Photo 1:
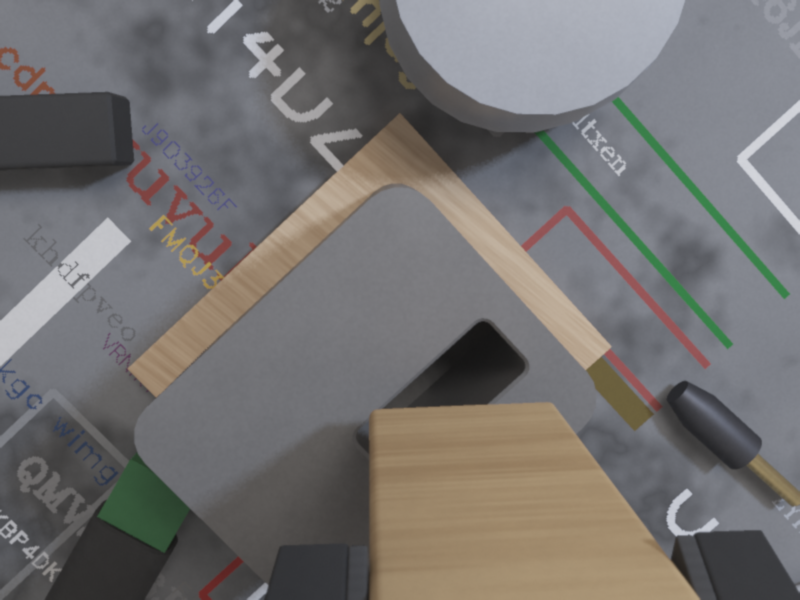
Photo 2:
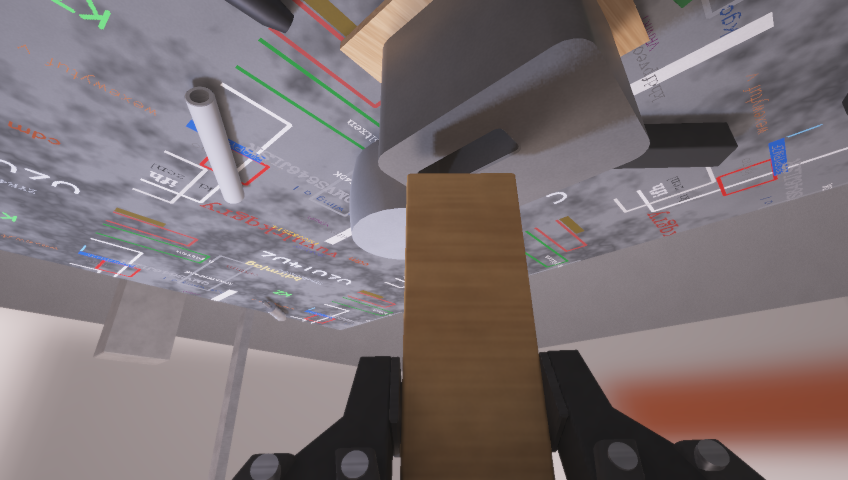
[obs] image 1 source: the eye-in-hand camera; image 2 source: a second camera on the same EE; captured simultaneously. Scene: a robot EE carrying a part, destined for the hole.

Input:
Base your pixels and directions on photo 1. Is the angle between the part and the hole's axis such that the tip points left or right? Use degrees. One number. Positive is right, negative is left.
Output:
-1

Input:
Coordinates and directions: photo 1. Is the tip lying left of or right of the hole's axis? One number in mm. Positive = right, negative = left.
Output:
2.1

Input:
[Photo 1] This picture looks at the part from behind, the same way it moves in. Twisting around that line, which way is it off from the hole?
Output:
Clockwise.

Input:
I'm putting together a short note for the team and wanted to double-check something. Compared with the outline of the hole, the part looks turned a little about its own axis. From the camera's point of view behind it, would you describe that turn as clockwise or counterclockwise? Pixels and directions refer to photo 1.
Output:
Clockwise

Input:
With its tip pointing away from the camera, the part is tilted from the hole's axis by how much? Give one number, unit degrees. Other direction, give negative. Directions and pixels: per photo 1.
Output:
-1

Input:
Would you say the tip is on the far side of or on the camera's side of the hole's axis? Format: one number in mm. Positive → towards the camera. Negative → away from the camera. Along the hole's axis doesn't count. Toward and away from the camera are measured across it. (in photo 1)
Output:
-3.9

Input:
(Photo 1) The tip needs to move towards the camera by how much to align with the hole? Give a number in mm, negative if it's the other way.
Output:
3.9

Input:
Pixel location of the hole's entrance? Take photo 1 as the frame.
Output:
[440, 402]

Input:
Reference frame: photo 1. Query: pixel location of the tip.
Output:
[463, 438]

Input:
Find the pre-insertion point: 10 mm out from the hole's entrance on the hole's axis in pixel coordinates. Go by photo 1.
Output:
[444, 418]

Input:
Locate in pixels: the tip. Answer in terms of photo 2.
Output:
[459, 185]

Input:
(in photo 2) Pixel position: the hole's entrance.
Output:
[466, 162]

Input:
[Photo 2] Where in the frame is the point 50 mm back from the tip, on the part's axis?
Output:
[468, 363]

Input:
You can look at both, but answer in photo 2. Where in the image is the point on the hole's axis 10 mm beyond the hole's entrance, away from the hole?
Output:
[468, 189]

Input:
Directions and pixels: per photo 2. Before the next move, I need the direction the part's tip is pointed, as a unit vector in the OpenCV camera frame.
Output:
[0.01, -0.88, 0.47]

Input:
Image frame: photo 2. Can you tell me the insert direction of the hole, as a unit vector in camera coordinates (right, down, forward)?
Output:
[-0.01, -0.89, 0.45]

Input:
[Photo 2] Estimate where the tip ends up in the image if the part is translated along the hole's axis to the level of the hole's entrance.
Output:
[457, 155]

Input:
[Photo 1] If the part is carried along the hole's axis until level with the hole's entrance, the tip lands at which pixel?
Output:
[457, 420]

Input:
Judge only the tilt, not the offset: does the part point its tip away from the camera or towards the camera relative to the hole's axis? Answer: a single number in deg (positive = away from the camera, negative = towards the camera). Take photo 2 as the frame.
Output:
1

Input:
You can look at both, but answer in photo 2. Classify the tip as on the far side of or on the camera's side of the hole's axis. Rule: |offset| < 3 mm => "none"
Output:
Camera's side

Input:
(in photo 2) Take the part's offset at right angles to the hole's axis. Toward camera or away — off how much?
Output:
3.7 mm toward the camera.
